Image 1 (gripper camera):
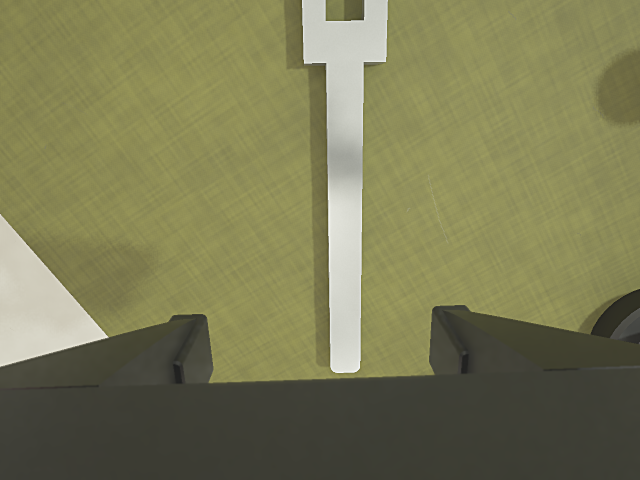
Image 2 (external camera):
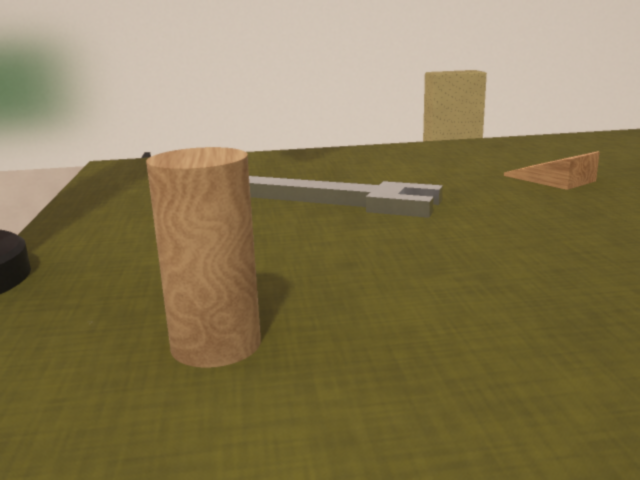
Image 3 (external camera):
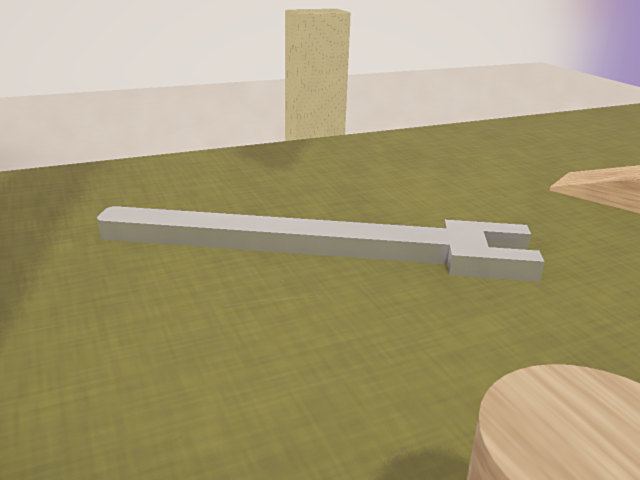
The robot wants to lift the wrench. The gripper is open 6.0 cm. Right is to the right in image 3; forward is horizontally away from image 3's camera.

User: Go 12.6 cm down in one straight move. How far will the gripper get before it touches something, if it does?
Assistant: All the way
